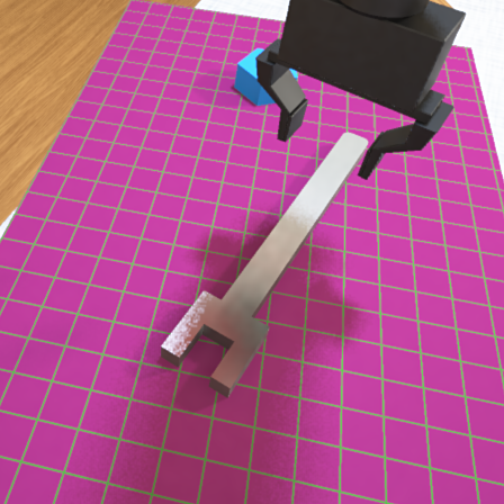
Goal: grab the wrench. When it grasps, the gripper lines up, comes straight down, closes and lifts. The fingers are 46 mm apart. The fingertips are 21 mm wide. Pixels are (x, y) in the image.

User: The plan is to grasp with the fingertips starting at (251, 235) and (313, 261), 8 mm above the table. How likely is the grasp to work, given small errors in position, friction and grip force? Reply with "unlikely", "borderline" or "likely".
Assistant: likely
